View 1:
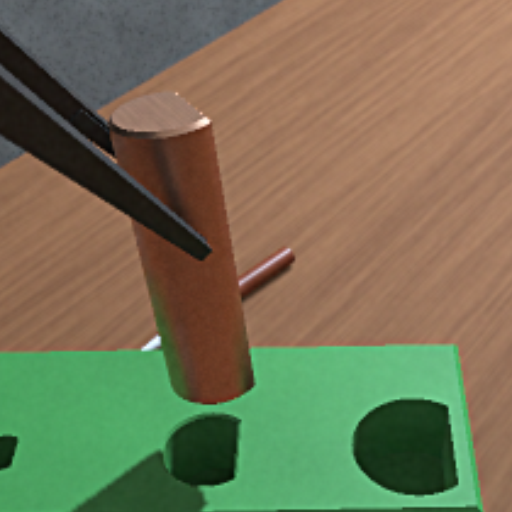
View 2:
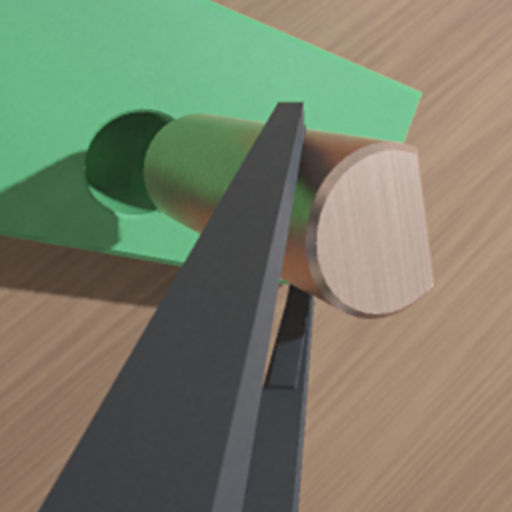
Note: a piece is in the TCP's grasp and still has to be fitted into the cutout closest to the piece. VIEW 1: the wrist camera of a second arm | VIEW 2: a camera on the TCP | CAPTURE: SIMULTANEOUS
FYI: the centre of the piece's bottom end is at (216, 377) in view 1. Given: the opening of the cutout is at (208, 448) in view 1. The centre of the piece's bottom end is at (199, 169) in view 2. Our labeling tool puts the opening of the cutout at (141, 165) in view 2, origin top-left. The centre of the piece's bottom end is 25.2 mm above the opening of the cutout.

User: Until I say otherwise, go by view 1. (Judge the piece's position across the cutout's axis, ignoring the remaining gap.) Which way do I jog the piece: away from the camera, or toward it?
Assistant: toward
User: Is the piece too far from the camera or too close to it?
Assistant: Too far from the camera, by 5.9 mm.
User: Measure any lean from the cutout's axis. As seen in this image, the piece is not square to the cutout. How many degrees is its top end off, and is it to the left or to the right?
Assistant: 2.2 degrees, to the left
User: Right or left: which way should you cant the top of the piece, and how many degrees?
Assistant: Right, 2.2 degrees
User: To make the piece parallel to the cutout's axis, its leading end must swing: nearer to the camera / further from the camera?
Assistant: further
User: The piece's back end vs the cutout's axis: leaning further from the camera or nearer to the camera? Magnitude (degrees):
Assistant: 7.9° further
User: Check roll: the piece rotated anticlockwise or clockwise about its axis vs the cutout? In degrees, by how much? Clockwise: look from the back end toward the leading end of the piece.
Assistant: 28.6° anticlockwise
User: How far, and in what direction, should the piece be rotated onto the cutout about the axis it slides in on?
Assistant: 28.6 degrees clockwise
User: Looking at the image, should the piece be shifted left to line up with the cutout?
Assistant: Yes
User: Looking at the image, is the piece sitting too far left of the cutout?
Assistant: No
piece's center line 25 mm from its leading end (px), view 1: (203, 309)
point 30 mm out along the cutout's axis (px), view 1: (197, 383)
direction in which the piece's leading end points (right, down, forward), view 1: [0.07, 0.77, 0.63]
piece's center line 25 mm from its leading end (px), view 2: (238, 182)
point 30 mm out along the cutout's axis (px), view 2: (179, 196)
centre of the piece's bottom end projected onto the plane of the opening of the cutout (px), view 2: (165, 146)
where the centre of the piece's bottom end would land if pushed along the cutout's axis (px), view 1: (224, 432)
